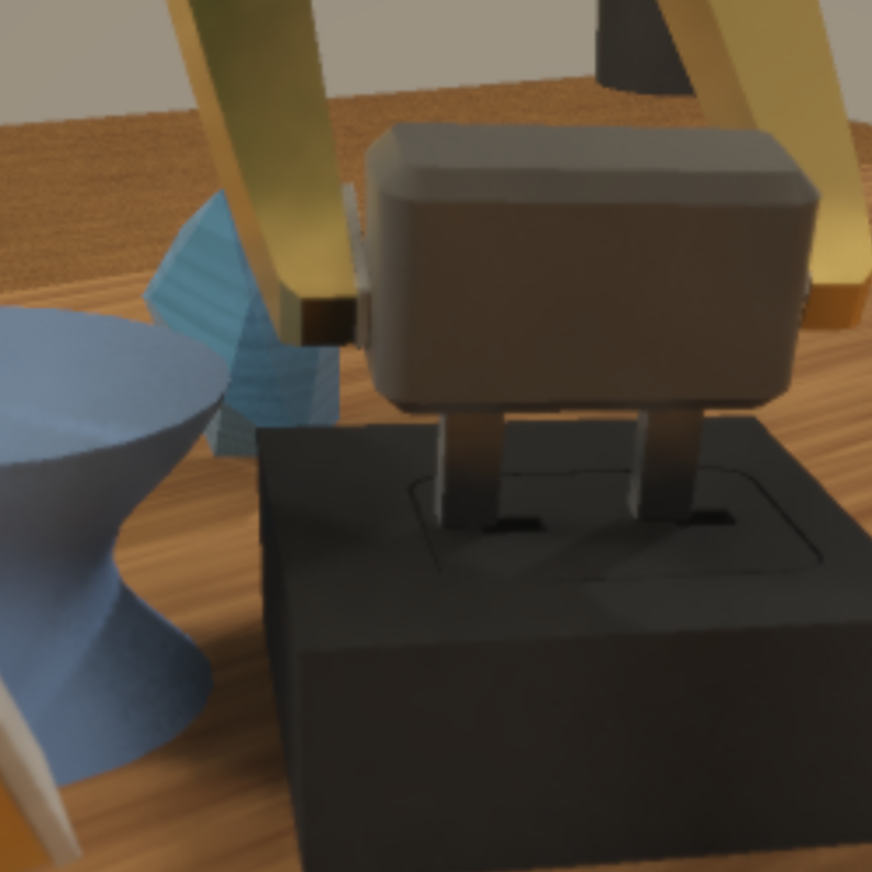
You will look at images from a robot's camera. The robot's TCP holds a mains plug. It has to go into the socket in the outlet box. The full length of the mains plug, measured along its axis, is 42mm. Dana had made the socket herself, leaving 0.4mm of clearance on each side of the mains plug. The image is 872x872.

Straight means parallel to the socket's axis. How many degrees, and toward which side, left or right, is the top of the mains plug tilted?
3 degrees, right
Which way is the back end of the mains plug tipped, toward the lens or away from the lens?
Toward the lens
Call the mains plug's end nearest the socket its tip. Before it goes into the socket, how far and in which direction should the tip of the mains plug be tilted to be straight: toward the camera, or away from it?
9° toward the camera
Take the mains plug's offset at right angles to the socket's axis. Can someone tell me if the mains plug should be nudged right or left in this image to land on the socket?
It should be nudged right.
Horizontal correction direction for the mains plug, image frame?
right
